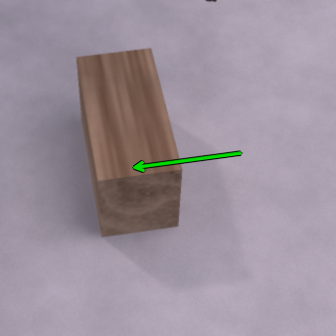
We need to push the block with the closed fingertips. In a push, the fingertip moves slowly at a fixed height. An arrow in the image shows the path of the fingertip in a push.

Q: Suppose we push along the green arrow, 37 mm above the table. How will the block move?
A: It slides, and turns clockwise by about 25° (seen from above).
